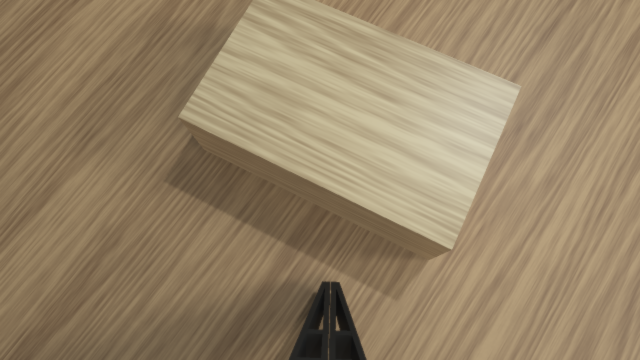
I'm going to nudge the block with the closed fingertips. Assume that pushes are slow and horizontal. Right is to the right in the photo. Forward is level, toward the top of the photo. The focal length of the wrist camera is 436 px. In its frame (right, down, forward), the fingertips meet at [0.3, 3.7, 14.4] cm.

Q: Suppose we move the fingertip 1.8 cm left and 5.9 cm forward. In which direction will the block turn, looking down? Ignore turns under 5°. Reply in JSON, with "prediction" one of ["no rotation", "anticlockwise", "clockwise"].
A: {"prediction": "clockwise"}

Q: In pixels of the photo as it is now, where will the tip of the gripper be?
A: [279, 126]

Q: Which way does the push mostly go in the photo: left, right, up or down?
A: up

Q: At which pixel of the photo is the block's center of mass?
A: [347, 120]

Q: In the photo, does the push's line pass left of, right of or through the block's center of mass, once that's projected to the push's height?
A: Left of it

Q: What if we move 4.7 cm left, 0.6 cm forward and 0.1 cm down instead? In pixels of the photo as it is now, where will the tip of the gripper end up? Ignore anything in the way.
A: [191, 275]
